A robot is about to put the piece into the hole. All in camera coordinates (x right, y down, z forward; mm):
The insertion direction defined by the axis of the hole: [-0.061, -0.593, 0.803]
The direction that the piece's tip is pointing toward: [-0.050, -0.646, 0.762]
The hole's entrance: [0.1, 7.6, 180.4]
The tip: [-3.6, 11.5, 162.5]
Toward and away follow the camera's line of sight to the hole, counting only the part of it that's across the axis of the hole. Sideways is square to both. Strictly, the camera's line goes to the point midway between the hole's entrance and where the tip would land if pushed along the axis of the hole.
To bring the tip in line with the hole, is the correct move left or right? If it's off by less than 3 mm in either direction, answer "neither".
right

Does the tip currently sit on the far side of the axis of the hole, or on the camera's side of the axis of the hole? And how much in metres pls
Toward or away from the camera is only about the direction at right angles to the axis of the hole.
camera's side, 0.0077 m

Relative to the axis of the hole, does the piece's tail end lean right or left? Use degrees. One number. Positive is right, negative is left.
-1

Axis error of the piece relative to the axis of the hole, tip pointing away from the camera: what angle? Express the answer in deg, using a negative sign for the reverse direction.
-4
